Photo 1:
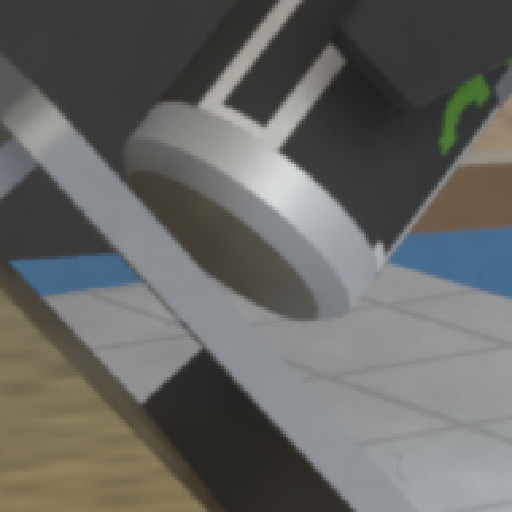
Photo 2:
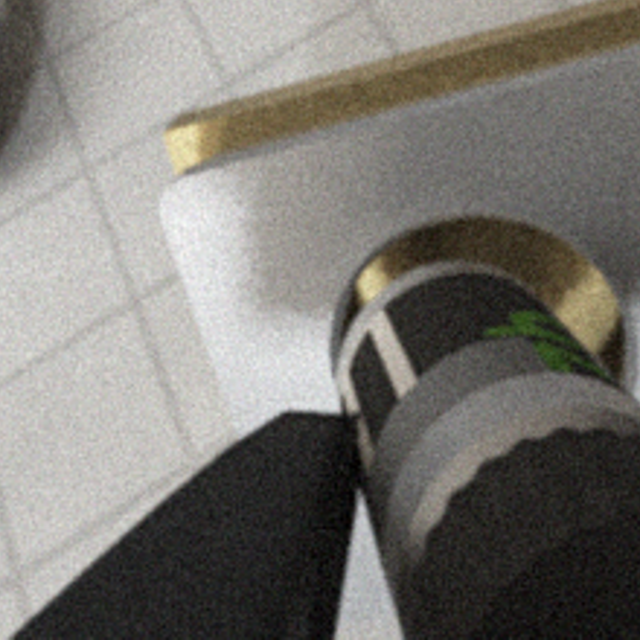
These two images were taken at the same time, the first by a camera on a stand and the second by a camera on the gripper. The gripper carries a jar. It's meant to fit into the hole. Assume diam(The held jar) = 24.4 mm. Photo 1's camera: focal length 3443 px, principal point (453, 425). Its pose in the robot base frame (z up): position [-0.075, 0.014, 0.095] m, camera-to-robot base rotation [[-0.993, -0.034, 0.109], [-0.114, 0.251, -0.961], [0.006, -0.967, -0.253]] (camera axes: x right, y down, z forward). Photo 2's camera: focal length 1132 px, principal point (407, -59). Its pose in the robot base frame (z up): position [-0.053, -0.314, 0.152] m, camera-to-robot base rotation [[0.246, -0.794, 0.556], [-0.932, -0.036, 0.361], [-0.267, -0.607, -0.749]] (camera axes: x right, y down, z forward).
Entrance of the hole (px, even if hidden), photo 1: (196, 273)
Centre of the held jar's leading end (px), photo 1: (222, 247)
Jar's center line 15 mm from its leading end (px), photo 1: (321, 117)
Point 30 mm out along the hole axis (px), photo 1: (446, 46)
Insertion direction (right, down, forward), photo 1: [-0.74, 0.67, -0.04]
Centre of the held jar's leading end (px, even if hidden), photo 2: (449, 371)
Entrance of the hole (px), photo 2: (482, 357)
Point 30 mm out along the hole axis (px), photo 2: (480, 555)
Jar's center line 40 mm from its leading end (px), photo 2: (569, 584)
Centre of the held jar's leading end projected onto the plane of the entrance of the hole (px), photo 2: (450, 354)
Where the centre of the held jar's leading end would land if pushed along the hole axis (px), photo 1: (195, 271)
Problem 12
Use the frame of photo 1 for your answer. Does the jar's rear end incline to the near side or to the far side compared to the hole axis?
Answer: Far side
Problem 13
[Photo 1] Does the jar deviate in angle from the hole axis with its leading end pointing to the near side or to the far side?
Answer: Near side
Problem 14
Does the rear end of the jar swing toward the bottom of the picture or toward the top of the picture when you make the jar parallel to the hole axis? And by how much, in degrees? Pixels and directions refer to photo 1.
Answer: Down, 10 degrees
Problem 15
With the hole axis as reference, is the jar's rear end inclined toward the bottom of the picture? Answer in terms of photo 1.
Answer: No
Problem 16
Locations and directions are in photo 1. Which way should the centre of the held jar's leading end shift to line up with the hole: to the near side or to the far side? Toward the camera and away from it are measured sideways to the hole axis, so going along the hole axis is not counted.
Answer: Far side
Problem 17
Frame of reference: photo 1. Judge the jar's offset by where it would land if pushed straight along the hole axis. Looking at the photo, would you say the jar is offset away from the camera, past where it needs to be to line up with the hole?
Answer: No
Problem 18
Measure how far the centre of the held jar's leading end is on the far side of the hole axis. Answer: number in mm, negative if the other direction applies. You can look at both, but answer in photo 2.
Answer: 0.0
